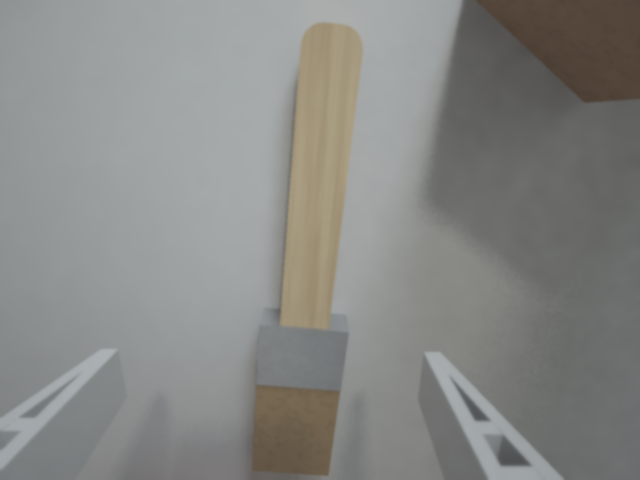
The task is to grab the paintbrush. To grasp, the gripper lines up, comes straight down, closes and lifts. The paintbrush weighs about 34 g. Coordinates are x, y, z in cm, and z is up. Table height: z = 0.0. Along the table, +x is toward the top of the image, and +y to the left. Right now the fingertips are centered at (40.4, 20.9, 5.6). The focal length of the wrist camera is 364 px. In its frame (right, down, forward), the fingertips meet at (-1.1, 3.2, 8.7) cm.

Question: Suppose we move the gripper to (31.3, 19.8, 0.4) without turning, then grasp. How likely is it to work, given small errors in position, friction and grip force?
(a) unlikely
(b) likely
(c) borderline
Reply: a

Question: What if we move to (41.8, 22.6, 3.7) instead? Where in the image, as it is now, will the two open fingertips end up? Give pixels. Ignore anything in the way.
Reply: (87, 288) and (345, 291)

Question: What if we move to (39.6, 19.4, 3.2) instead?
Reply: (215, 344) and (445, 346)

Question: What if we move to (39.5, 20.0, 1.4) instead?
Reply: (213, 317) and (412, 319)
